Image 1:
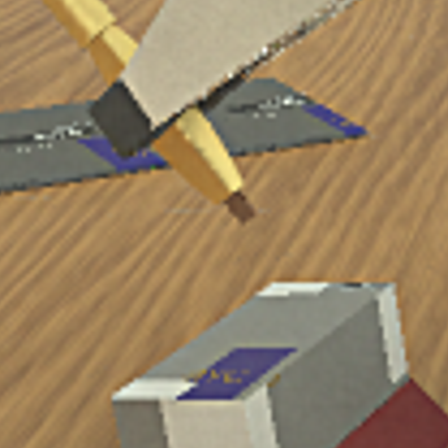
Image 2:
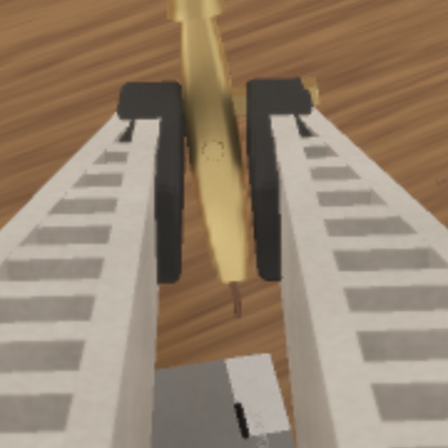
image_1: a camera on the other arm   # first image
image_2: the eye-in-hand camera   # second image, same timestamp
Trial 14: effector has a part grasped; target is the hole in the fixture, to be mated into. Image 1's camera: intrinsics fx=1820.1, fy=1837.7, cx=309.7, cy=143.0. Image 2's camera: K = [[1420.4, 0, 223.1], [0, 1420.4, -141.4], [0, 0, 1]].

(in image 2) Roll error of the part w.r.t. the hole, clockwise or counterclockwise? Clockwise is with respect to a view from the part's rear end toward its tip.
clockwise

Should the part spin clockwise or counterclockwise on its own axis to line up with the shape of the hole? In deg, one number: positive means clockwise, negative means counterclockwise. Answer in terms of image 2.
-12

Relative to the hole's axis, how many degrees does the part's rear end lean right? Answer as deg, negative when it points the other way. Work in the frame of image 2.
-17

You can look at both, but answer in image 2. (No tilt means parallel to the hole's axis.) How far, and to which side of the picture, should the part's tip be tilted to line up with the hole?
17° to the left

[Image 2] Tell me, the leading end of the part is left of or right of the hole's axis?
left

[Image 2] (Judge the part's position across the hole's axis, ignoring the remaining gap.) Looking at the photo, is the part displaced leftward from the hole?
Yes

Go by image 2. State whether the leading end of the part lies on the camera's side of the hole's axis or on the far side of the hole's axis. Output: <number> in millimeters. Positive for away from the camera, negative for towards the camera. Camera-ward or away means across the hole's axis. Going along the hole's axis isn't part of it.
6.5

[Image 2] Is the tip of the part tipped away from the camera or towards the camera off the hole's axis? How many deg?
towards, 27°

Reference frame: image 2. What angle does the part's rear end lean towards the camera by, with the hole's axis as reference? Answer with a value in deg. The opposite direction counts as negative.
-27

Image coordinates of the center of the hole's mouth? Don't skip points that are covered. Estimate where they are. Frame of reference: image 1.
[302, 294]

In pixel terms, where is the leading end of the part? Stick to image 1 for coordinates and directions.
[250, 219]

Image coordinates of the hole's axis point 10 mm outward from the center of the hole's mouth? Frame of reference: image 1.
[291, 234]

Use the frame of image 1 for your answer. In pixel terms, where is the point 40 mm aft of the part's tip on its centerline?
[90, 23]

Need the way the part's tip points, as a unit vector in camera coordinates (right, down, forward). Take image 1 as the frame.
[0.64, 0.77, 0.02]

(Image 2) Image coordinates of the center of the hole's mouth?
[241, 420]

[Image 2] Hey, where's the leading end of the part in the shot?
[238, 310]

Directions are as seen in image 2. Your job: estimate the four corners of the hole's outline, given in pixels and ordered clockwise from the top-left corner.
[233, 403], [241, 401], [250, 437], [242, 439]

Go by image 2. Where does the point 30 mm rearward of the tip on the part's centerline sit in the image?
[204, 73]

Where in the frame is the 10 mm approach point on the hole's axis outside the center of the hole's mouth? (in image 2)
[250, 374]

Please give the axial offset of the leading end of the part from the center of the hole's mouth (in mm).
12.7 mm

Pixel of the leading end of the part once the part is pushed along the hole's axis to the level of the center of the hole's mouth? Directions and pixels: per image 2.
[228, 369]

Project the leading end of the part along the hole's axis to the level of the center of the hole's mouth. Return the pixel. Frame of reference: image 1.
[264, 295]

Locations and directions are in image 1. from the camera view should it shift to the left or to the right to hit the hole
to the right

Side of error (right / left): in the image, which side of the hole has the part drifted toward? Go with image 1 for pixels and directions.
Left
